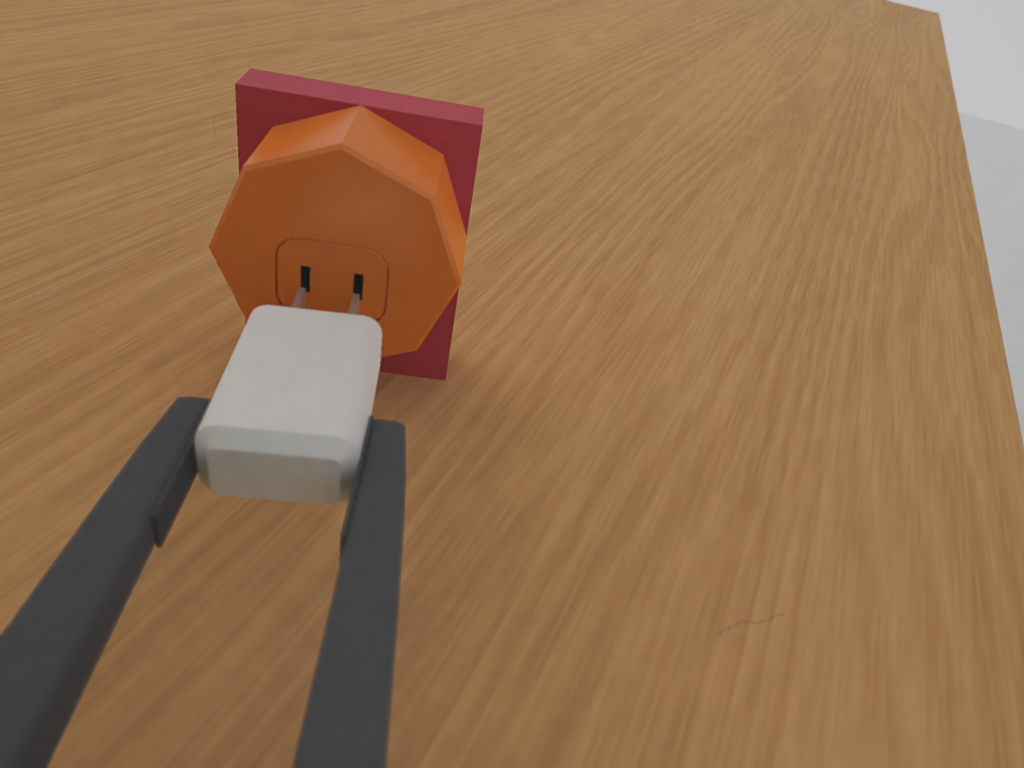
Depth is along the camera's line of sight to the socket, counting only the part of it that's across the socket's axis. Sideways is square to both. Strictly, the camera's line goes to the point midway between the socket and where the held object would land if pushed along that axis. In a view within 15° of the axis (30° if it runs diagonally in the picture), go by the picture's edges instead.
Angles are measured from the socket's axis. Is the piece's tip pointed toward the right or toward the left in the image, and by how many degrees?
Toward the left, 2°
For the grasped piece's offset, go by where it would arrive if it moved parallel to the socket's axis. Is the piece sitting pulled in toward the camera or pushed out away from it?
Pushed out away from the camera, 3.1 mm.
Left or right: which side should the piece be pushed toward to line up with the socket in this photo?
left
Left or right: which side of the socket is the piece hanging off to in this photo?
right
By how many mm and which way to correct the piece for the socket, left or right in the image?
1.0 mm left
